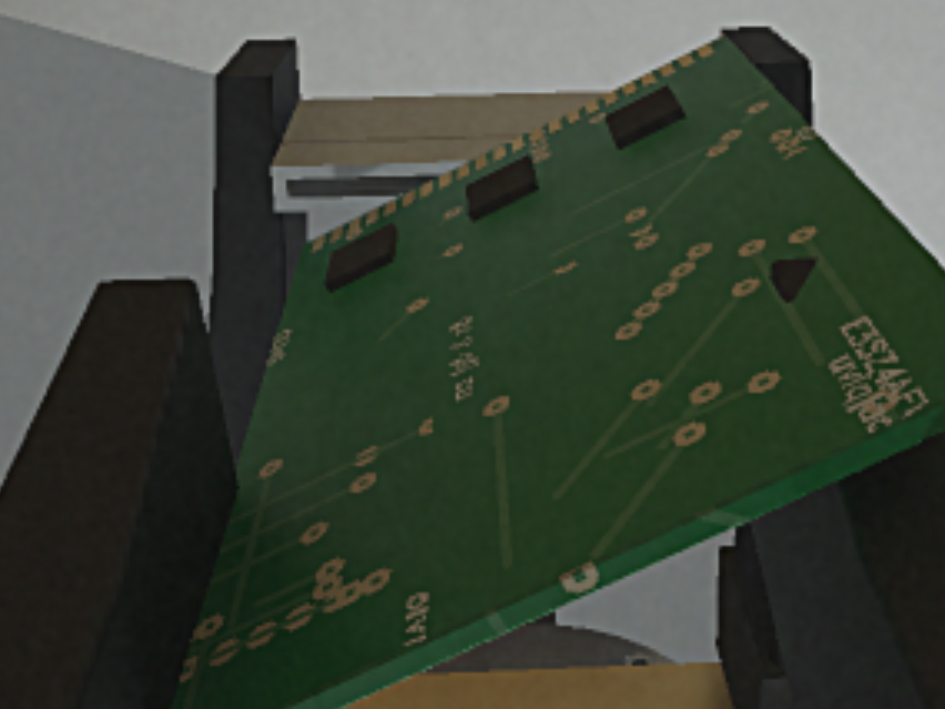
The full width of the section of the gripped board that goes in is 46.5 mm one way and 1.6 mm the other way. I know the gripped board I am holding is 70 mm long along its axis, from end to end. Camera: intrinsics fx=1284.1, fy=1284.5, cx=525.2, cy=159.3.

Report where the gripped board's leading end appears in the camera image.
[513, 147]

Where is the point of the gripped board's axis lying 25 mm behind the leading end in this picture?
[527, 240]

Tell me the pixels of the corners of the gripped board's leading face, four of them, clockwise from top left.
[307, 242], [720, 35], [726, 50], [315, 255]

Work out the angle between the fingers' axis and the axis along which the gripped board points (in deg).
18

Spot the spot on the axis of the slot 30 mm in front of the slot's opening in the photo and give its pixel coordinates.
[532, 315]

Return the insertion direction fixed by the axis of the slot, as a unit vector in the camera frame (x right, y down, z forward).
[-0.04, -0.34, 0.94]

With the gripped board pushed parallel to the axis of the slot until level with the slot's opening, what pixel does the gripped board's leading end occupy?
[513, 138]

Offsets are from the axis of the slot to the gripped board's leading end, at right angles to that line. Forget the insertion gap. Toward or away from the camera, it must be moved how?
Away from the camera

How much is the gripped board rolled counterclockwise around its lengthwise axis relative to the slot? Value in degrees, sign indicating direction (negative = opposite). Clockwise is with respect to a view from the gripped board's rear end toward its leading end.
+26

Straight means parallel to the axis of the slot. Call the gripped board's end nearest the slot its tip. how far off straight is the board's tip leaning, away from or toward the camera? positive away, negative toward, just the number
+2°

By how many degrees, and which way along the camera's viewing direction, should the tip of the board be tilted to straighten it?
2° toward the camera

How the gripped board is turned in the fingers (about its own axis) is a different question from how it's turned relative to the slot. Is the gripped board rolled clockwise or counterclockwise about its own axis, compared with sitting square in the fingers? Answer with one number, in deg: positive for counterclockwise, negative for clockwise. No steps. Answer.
+26

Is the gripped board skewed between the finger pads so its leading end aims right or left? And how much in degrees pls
1° left
